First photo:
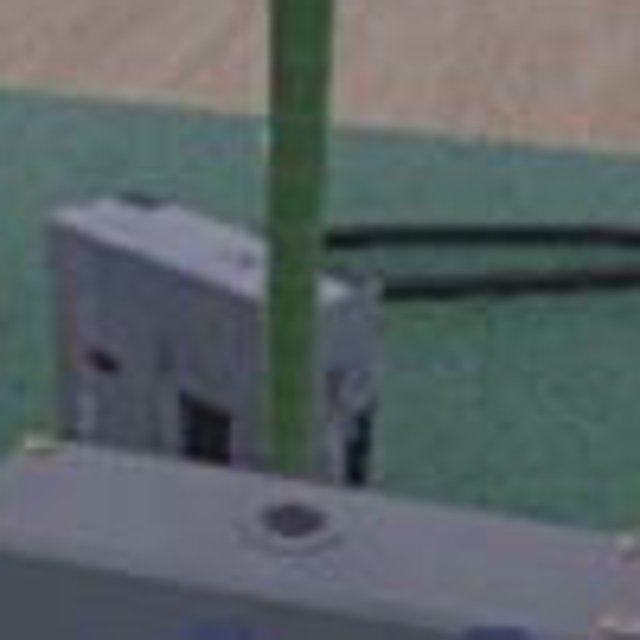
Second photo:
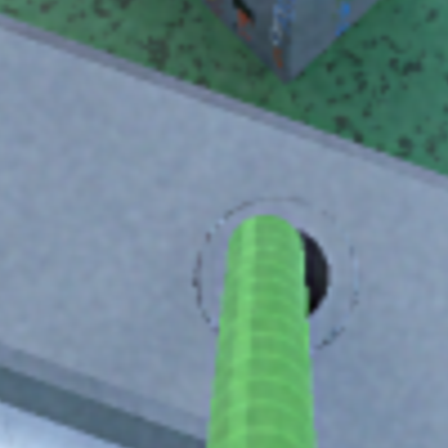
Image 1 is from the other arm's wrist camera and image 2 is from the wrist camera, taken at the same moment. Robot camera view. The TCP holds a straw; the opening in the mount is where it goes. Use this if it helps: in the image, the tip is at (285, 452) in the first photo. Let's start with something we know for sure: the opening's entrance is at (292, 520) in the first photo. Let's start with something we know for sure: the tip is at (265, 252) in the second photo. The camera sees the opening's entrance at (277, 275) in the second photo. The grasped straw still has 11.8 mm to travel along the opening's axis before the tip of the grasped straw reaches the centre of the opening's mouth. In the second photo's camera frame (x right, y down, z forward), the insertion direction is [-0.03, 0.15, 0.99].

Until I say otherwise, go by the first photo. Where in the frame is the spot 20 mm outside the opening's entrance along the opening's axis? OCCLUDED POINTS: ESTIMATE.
(296, 403)
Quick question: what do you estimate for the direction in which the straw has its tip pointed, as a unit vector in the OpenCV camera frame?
[-0.08, 0.61, 0.79]
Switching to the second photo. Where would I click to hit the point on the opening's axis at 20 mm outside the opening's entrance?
(282, 234)
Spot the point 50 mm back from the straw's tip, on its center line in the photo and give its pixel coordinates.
(263, 349)
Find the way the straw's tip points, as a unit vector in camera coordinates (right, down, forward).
[-0.01, -0.21, 0.98]
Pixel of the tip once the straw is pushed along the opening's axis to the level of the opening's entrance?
(263, 276)
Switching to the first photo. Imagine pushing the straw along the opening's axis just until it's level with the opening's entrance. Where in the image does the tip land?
(282, 520)
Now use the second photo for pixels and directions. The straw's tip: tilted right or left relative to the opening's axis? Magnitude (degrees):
right, 1°
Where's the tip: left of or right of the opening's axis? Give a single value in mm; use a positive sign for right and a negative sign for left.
-1.5
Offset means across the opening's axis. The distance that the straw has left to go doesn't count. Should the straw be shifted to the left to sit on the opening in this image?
No
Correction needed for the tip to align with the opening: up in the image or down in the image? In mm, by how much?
up, 0.1 mm
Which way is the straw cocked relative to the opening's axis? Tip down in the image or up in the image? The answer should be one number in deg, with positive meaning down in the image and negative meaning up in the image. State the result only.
-21
